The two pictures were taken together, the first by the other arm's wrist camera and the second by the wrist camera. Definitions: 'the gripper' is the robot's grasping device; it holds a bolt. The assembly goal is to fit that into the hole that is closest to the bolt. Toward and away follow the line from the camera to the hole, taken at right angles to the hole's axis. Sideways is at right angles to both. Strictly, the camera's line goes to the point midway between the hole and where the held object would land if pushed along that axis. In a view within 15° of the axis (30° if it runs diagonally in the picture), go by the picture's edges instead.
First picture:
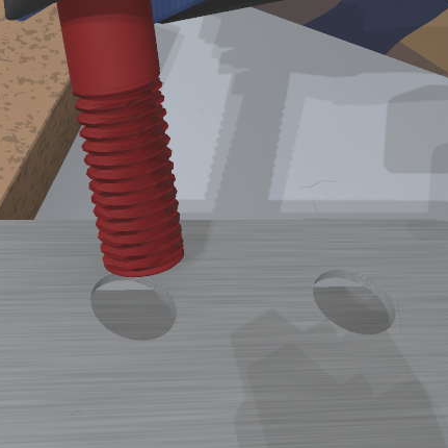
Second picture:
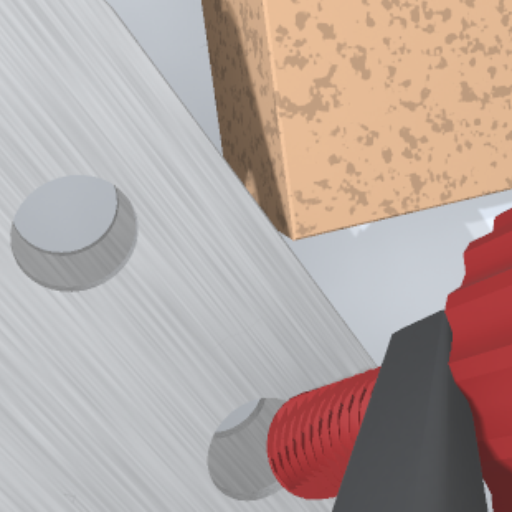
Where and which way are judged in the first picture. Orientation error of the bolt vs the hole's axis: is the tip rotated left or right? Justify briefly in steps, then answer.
Tip at (143, 259)
50 mm back along its center line: (111, 51)
If it were straight, that would be at (206, 90)
The difference has a component of 106.5 px left
At about 4.86 px/mm, that's 106.5 / 4.86 = 21.9 mm
Its tail end leans asin(21.9 / 50) = 26° that way, so its tip points right
So: Right
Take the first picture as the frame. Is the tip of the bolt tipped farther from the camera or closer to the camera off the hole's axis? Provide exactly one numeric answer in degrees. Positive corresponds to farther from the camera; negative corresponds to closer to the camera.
-16
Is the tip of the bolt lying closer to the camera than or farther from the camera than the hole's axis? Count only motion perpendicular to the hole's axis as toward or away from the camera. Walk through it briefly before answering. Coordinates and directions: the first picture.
The first picture: tip at (143, 259), hole at (133, 305)
The second picture: tip at (309, 444), hole at (259, 449)
Let g be the gap along the axis, d the offset away from the first picture's camera, and s the offset to the right in the first picture
s ≈ -1.5 mm
In the first picture it looks 11.1 mm out along the axis: 0.67 g + 0.74 d = 11.1
In the second picture it looks 8.2 mm across the axis (right is positive): 0.93 d - 0.37 s = 8.2
Solving: g = 7.5 mm, d = 8.2 mm
So: Farther
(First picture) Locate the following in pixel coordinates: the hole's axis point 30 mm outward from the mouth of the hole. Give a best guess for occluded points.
(166, 217)
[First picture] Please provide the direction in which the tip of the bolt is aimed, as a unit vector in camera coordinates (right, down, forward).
[0.21, 0.87, 0.44]
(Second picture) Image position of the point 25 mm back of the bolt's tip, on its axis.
(379, 428)
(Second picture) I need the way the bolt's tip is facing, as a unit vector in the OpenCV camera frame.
[-0.57, 0.41, 0.71]
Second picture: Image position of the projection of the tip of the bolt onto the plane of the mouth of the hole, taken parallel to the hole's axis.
(297, 428)
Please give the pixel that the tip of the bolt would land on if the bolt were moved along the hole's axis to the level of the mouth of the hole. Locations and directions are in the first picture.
(136, 279)
